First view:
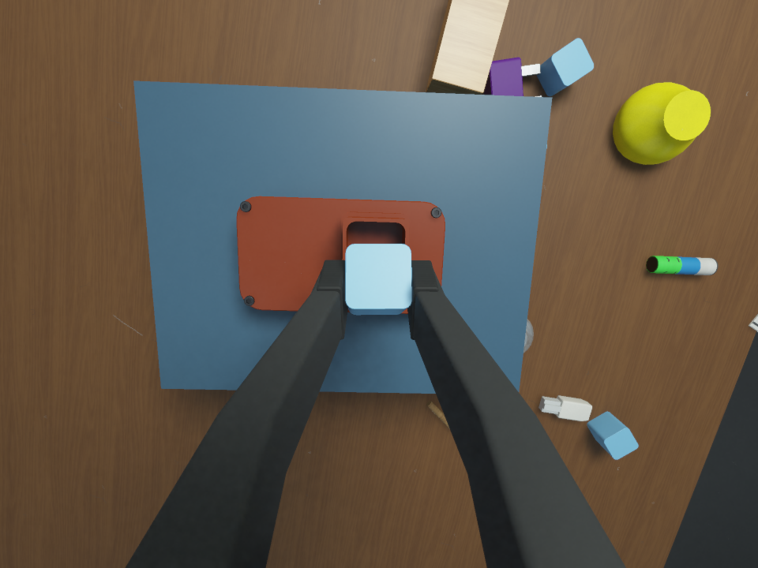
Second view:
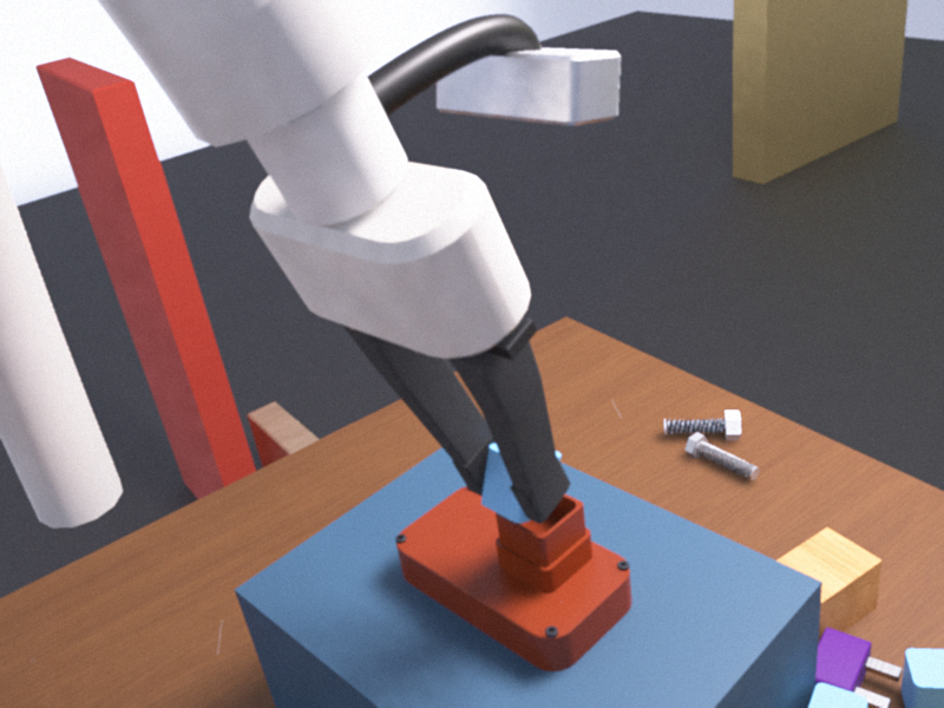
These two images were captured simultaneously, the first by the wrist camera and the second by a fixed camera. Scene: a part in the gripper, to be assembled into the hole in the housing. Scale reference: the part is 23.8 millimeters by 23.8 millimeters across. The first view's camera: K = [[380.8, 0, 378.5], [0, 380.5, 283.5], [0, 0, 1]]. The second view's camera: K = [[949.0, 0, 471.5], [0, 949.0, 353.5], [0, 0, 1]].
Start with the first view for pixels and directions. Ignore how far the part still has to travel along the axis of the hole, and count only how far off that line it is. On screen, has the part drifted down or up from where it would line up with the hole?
Down
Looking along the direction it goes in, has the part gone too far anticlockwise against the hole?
Yes
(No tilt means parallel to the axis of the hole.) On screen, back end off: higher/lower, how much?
Higher, 20.6°
